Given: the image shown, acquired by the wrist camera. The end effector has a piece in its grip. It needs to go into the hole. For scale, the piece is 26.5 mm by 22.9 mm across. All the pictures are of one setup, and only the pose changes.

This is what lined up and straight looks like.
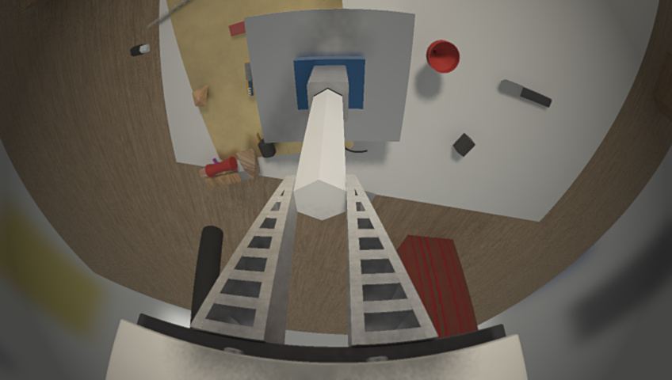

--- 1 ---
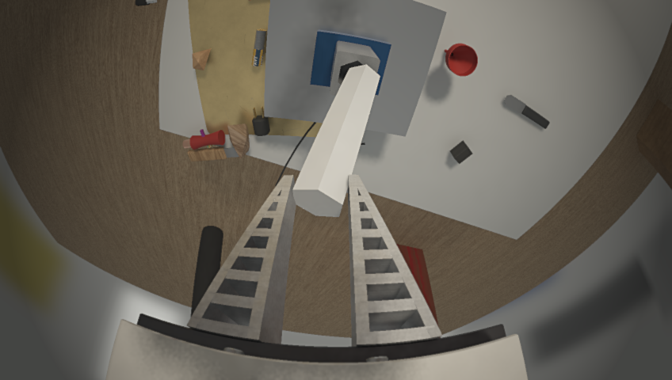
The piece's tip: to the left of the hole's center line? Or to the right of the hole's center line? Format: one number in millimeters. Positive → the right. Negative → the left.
+6.1

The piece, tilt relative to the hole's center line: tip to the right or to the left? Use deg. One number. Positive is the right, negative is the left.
+19

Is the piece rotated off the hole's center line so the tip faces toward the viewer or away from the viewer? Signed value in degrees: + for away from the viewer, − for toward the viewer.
-9

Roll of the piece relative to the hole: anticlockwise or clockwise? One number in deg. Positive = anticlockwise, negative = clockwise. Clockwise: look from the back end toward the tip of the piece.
+1

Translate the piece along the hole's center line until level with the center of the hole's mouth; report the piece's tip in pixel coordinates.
[362, 77]

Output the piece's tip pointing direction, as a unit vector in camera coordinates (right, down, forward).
[0.27, -0.82, 0.51]

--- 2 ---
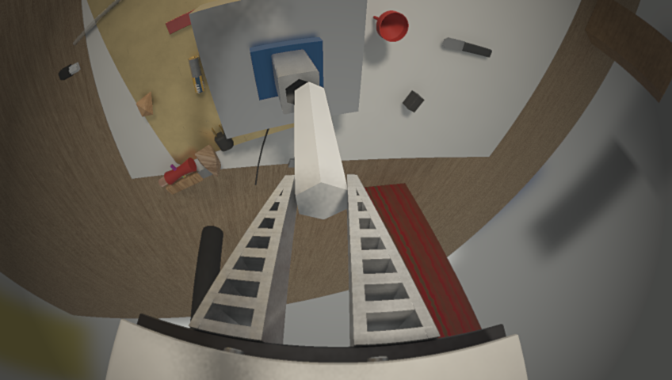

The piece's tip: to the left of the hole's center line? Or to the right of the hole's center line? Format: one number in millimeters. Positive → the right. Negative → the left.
+6.0

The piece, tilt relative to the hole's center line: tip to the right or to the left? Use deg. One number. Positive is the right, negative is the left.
+8

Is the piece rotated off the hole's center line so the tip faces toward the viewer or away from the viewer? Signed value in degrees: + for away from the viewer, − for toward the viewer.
+8

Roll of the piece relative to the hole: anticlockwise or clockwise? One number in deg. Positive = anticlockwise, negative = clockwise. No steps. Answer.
0

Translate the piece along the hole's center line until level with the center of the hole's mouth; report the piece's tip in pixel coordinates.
[307, 91]

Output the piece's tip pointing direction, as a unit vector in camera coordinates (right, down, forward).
[-0.13, -0.73, 0.67]

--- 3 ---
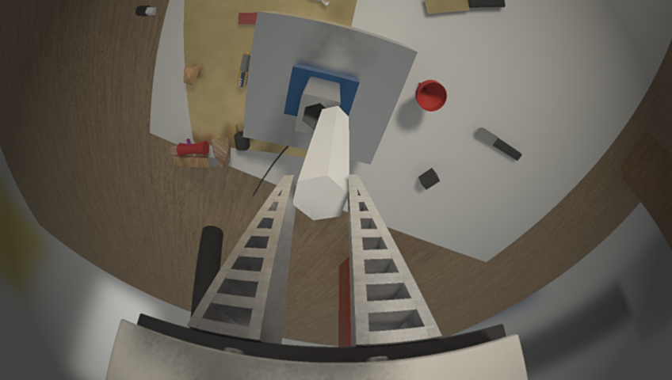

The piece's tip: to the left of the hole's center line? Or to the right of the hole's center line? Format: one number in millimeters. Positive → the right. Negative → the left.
+14.5

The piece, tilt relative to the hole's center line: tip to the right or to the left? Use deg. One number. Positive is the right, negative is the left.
+3

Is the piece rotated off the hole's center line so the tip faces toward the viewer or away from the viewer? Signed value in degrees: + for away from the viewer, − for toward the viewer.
+6

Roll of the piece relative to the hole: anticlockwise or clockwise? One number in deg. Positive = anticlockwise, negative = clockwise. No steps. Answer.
-1

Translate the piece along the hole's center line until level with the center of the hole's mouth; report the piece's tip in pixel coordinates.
[333, 117]

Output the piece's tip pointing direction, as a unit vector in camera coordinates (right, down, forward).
[0.05, -0.57, 0.82]
